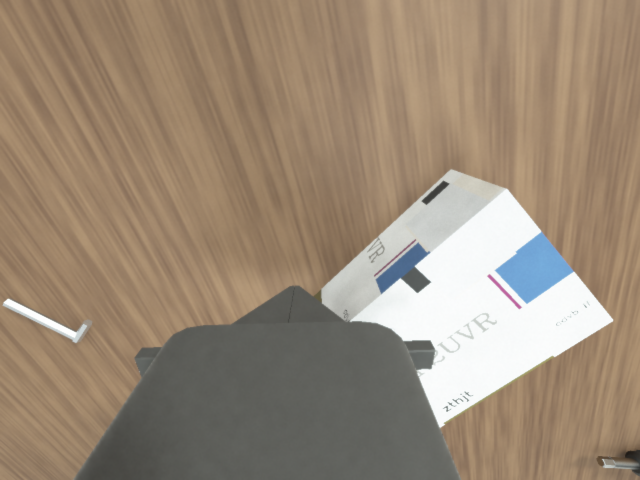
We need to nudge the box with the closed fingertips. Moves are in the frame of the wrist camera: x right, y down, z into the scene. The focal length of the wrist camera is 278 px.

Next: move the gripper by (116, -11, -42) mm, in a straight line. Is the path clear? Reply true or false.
false

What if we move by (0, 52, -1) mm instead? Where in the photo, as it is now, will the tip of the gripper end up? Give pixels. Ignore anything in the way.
(294, 388)

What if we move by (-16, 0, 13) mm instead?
(268, 285)

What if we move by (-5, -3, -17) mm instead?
(281, 288)
